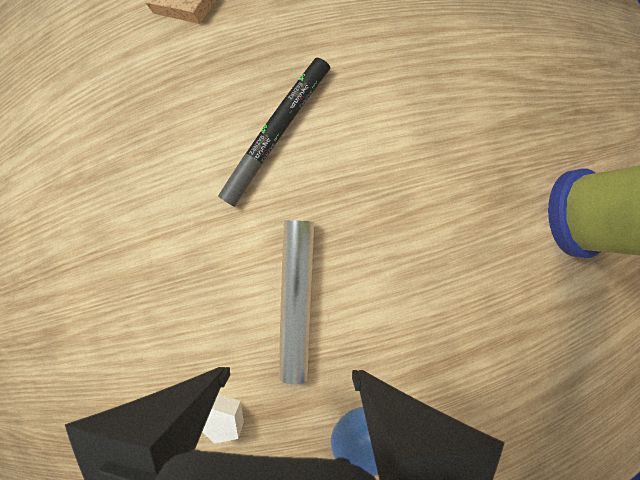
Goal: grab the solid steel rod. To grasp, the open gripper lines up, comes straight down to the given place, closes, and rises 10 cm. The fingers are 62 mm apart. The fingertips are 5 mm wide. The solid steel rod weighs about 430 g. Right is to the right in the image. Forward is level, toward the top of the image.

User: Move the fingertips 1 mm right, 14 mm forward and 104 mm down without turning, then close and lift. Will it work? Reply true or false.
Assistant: true

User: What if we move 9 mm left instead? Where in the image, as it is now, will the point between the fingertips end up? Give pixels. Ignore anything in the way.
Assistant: (272, 373)

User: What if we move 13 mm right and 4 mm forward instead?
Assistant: (316, 367)

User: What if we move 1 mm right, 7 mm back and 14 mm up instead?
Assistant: (290, 397)

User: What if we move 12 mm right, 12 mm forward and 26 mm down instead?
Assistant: (313, 335)
